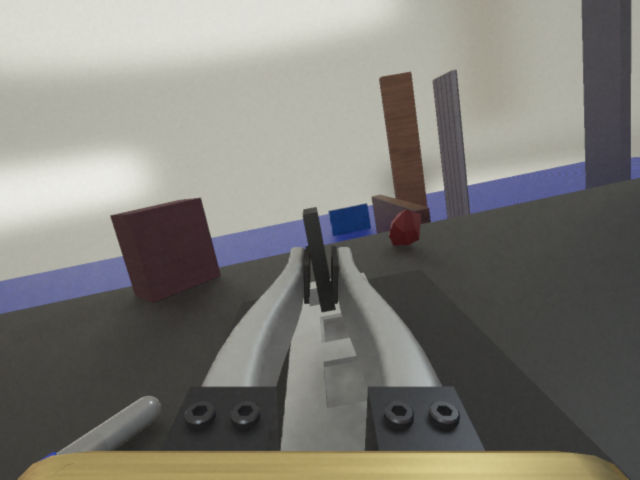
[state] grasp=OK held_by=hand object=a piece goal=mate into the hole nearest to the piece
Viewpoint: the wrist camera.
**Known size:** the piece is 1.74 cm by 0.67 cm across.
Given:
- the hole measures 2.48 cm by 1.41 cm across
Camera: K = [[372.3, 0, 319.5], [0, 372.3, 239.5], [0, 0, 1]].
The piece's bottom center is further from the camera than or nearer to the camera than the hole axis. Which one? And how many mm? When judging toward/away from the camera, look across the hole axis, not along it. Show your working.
Bottom at x=327, y=304, hole at x=338, y=325
Gap along the axis ≈ 12.5 mm
Pushed straight in, it lands at x=332, y=328
Its miss has a component of 1.4 px nearer to the camera
Scale that way ≈ 0.94 px/mm
Offset = 1.4 / 0.94 = 1.5 mm
Answer: Nearer, 1.5 mm

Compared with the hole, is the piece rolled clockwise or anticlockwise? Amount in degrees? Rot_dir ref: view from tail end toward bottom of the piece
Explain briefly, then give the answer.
Across its bottom, its midline runs from x=321, y=305 to x=333, y=303
Matched to the hole, that would run from x=321, y=305 to x=333, y=303
So it's rolled about 0°
Answer: 0°

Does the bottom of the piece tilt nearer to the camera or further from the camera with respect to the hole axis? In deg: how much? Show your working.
If it were straight, the piece would be seen about 67° from end-on
It's seen about 67° from end-on
Its tail end leans 67 - 67 = 0°
Answer: 0°

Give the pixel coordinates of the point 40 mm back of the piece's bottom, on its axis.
x=312, y=222

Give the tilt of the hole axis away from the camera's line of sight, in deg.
64°

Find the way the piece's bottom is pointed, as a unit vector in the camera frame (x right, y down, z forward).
[0.18, 0.96, 0.22]

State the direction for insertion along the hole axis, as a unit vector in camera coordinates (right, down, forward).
[0.18, 0.96, 0.22]

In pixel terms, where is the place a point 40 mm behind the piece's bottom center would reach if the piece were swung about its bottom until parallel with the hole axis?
x=312, y=222
